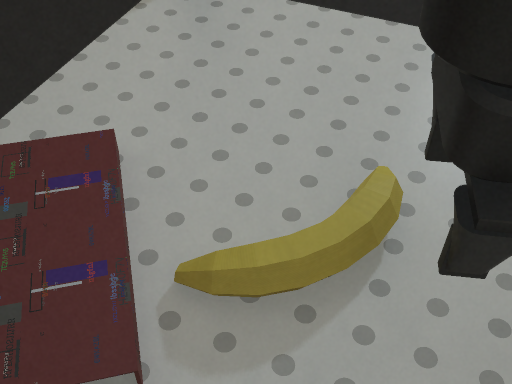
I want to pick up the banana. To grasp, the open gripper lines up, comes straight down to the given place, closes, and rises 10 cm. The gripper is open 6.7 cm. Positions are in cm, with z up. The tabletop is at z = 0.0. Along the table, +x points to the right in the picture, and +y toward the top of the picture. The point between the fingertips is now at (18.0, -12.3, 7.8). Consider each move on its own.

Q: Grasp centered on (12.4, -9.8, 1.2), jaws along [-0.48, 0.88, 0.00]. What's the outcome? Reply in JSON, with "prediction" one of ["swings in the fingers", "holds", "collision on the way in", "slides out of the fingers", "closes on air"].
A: {"prediction": "holds"}

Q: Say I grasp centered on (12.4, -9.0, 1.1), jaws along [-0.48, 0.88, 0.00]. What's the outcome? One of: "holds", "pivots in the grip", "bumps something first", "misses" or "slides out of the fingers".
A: holds

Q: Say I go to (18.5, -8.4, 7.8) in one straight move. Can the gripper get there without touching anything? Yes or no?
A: Yes

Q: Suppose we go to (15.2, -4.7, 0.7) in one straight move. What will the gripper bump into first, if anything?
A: The banana
